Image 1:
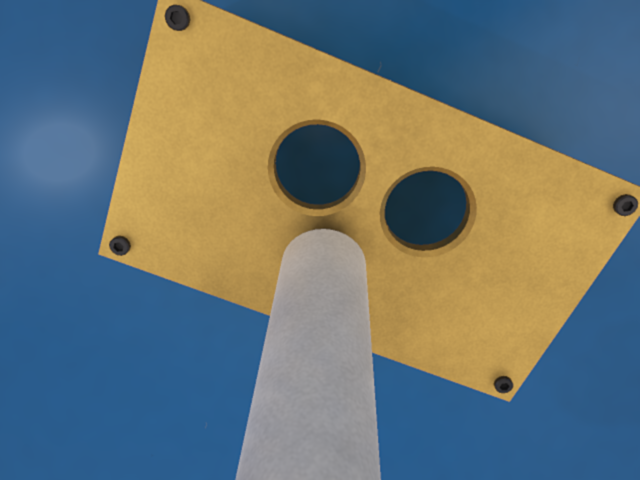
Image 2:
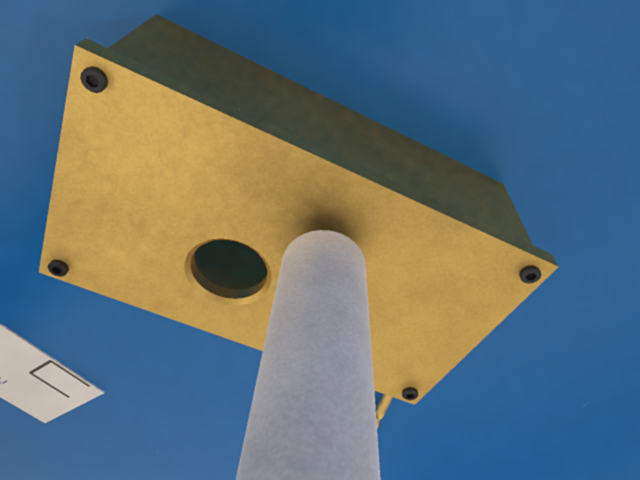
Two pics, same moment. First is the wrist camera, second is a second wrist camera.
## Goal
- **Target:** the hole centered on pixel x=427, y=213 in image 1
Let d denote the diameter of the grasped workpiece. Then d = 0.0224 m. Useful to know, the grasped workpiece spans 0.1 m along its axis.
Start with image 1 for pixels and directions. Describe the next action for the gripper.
Swing the grasped workpiece's rear end 7.0 deg towards the camera, pivoting on its tip. Move the grasped workpiece 29.7 mm right and 6.4 mm towards the camera. Then slide it straight in.
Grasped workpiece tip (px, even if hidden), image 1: x=323, y=262
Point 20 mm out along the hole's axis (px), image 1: x=441, y=242
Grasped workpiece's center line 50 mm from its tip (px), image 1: x=313, y=409
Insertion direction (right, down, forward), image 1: [0.04, -0.38, 0.92]
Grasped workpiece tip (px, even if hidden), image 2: x=323, y=263
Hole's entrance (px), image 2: x=228, y=273
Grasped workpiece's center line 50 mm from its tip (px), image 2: x=313, y=410
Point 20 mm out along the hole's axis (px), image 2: x=212, y=323
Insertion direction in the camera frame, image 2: [0.06, -0.60, 0.80]
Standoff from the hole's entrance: 5.8 mm
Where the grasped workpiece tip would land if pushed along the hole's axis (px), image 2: x=324, y=249
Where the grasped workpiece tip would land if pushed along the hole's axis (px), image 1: x=324, y=253
